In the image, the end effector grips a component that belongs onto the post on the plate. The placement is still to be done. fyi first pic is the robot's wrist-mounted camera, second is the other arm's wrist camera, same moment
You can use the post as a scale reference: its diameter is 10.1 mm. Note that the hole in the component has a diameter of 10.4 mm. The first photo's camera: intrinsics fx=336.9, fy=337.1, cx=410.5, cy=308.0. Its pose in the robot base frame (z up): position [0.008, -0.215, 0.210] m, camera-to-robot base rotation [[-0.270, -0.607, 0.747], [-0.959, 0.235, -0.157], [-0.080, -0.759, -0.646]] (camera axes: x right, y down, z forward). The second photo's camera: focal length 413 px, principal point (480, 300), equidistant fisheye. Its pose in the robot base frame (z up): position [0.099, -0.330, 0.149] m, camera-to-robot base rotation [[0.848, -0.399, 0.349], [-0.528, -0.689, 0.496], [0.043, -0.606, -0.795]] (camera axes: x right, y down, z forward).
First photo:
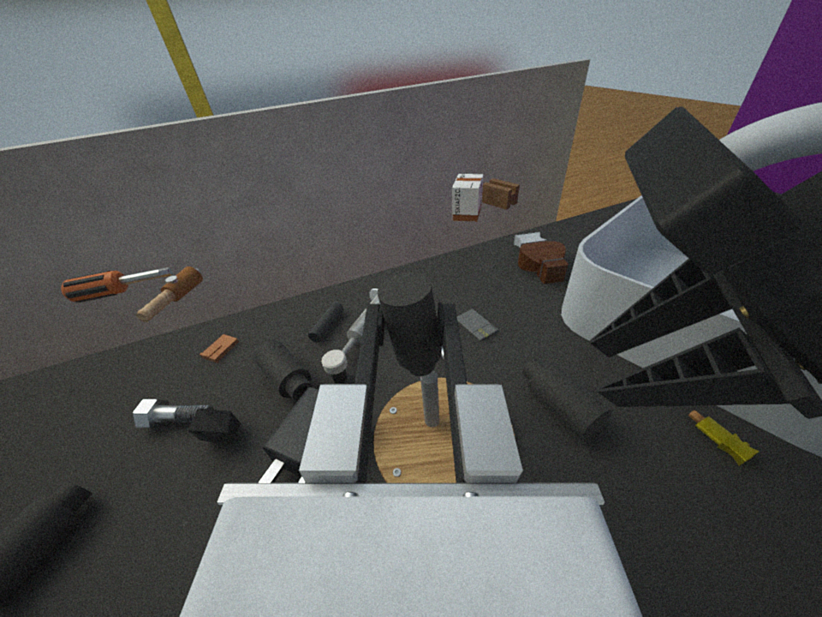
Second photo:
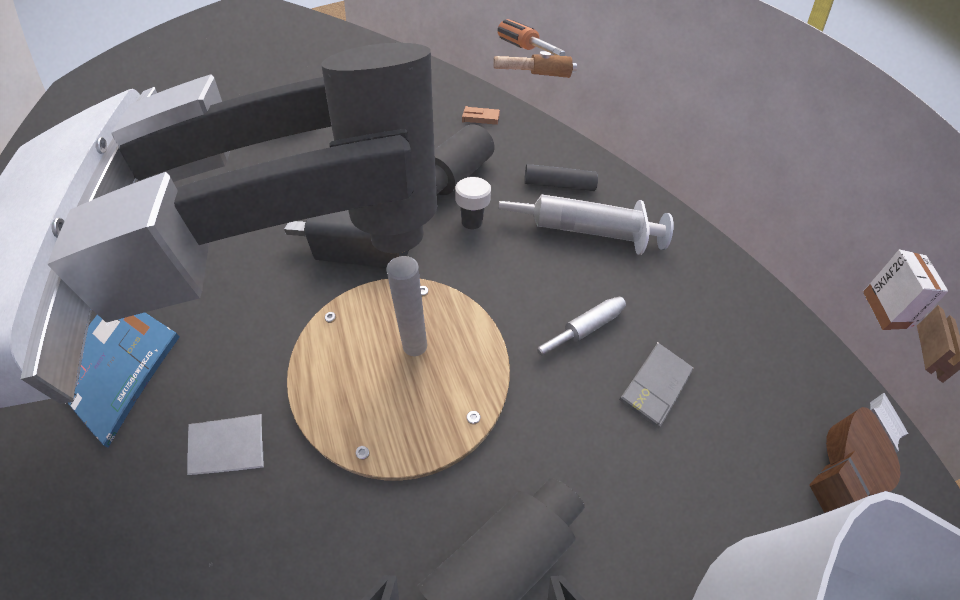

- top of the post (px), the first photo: (428, 375)
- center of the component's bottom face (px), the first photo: (421, 365)
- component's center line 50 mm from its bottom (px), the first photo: (406, 296)
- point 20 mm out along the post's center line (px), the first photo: (427, 352)
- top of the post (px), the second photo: (402, 266)
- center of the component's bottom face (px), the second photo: (397, 236)
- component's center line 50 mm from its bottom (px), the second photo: (377, 74)
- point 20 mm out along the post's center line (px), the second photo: (395, 218)
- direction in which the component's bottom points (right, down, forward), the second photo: [-0.02, 0.67, 0.74]
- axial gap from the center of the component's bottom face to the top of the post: 9.6 mm
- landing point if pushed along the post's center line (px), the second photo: (400, 258)
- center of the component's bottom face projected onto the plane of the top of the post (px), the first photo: (422, 376)
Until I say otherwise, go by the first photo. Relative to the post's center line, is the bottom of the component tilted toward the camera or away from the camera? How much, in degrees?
0°
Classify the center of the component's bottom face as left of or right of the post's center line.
left
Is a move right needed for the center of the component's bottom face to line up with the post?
yes
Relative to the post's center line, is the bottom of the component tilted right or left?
right
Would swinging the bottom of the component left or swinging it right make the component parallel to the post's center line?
left
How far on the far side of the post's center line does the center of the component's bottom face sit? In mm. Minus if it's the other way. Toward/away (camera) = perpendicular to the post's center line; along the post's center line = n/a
+0.1
